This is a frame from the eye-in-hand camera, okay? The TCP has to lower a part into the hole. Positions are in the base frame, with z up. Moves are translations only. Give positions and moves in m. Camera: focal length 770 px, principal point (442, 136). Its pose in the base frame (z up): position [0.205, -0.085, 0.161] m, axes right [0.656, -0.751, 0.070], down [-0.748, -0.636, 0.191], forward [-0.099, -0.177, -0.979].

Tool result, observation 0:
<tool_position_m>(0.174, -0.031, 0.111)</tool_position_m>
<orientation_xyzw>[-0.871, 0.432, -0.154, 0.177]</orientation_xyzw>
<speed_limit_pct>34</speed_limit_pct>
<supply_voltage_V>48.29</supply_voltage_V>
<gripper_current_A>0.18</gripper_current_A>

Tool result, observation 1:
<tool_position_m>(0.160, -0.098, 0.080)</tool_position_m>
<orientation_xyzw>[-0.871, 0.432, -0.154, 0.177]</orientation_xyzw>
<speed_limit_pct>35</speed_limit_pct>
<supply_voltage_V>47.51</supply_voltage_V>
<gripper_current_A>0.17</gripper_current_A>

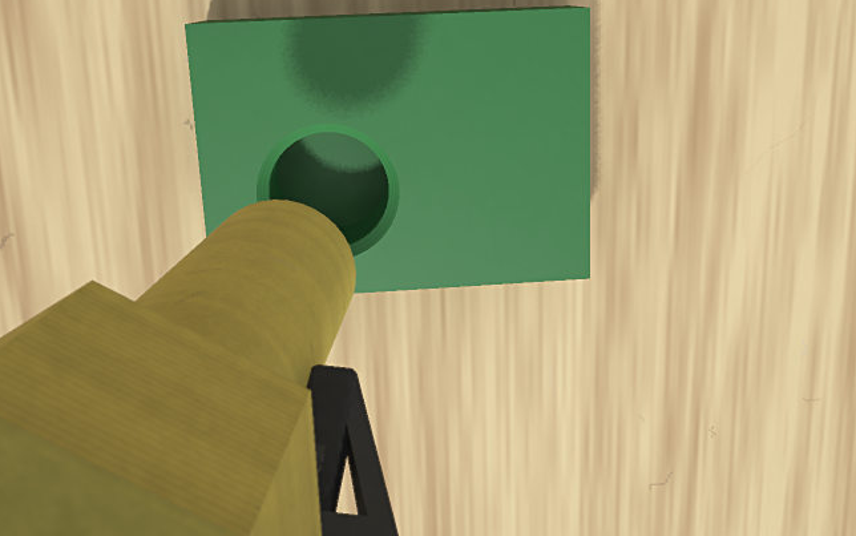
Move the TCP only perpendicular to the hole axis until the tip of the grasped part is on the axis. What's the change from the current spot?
(0.005, -0.001, 0.000)

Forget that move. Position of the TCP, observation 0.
(0.174, -0.031, 0.111)
